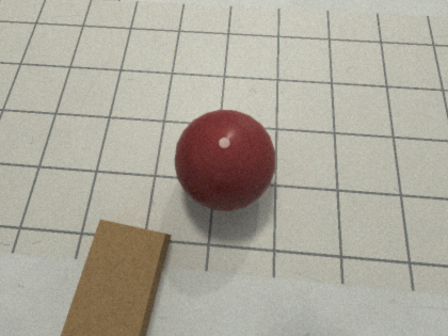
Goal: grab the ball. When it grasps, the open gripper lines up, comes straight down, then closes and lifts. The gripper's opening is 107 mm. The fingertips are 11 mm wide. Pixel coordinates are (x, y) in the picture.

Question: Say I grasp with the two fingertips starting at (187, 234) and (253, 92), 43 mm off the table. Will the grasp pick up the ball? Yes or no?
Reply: Yes
